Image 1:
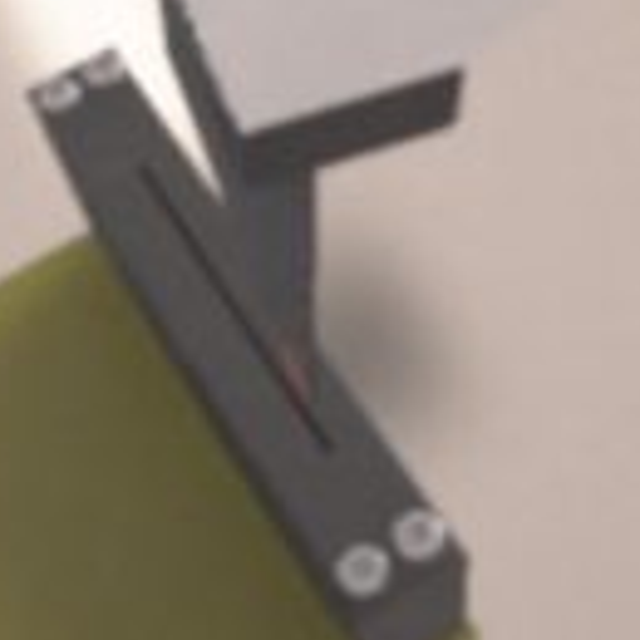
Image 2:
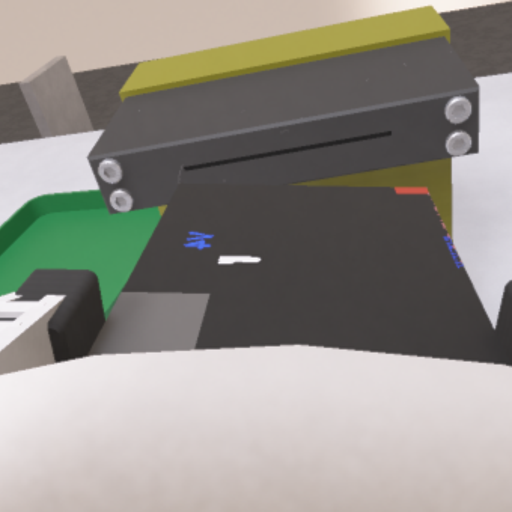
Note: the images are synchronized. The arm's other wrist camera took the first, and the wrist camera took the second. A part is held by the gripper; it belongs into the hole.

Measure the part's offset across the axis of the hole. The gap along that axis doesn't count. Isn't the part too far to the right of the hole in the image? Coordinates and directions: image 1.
Yes
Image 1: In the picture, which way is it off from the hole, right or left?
right
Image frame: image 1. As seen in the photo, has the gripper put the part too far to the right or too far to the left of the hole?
It has put it too far to the right.
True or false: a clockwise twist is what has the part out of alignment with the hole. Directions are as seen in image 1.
True
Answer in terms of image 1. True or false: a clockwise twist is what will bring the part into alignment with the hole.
False
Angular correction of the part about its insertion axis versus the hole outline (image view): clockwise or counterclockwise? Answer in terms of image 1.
counterclockwise
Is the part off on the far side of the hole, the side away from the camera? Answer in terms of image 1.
No
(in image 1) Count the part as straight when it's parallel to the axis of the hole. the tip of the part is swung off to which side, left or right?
left
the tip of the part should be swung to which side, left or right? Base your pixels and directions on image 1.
right
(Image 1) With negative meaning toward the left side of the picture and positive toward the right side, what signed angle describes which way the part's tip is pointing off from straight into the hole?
-6°
